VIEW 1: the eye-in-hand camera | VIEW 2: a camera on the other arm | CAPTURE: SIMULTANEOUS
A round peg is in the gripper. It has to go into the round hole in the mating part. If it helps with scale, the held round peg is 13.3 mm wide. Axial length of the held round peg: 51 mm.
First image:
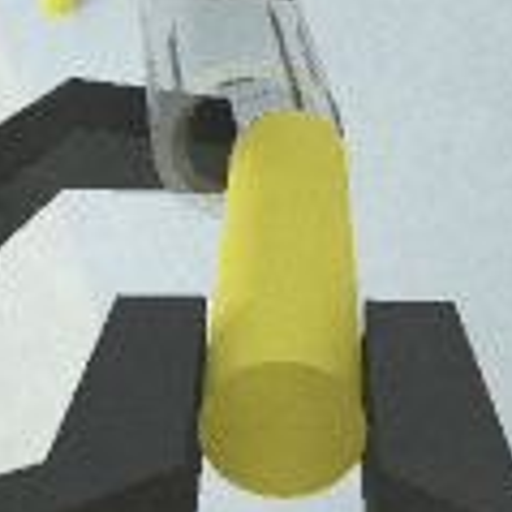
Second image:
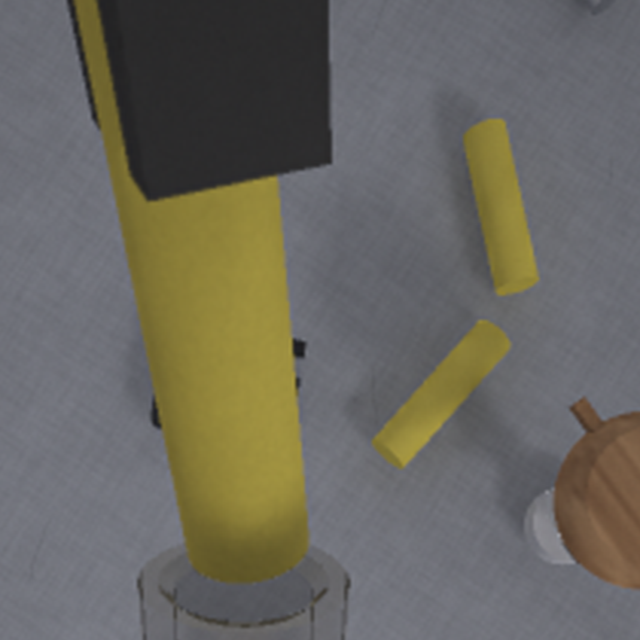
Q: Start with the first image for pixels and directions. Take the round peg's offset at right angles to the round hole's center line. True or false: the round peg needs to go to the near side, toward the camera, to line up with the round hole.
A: True
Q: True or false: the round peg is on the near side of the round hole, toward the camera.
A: False
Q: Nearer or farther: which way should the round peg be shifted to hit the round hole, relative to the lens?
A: Nearer
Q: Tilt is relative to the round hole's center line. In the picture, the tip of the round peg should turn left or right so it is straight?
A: left
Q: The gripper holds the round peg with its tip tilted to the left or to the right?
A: The tip is tilted to the right.
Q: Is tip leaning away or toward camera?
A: away
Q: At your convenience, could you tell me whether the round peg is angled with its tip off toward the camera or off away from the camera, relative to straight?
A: Away
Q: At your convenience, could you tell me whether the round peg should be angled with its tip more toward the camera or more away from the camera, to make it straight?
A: Toward
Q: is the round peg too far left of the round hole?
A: no
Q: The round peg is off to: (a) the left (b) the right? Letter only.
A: b
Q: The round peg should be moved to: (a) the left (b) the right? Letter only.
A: a
